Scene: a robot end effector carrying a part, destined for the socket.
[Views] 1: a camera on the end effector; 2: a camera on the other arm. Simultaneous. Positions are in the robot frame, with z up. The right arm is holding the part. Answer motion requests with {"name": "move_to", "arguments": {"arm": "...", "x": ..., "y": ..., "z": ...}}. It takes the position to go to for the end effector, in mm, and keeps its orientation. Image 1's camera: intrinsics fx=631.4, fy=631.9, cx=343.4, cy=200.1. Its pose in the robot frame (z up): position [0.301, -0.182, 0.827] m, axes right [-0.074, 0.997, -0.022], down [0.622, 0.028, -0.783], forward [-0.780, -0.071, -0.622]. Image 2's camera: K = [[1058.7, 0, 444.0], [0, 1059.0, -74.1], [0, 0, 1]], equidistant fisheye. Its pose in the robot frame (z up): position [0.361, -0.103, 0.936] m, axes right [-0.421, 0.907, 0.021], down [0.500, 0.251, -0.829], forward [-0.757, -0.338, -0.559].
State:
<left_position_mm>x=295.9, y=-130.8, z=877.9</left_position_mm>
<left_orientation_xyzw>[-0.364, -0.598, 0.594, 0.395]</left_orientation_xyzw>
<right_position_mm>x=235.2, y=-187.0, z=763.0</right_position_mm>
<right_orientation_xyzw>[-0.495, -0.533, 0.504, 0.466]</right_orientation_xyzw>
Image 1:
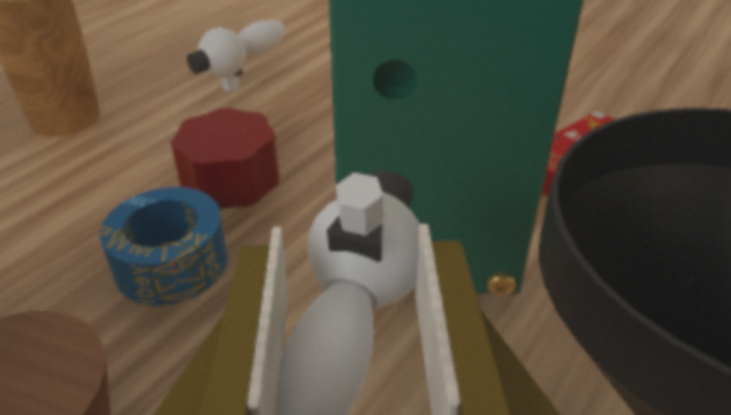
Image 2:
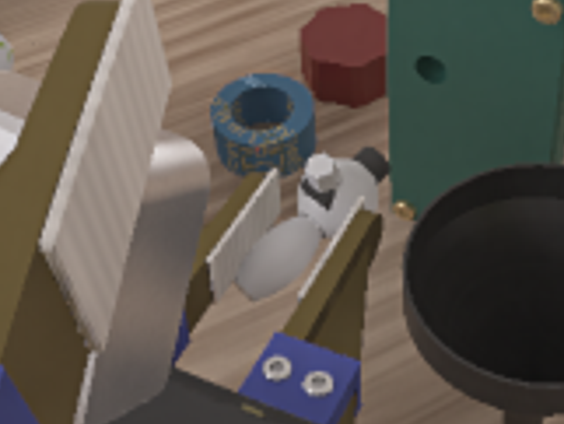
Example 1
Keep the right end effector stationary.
{"name": "move_to", "arguments": {"arm": "right", "x": 235.2, "y": -187.0, "z": 763.0}}
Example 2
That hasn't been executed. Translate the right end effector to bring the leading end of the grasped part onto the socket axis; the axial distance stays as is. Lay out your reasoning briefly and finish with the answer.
Now at x=235.2, y=-187.0, z=763.0
Move by x=0.0, y=0.2, z=5.3
x: 235.2 + 0.0 = 235.2
y: -187.0 + 0.2 = -186.8
z: 763.0 + 5.3 = 768.3
Answer: {"name": "move_to", "arguments": {"arm": "right", "x": 235.2, "y": -186.8, "z": 768.3}}
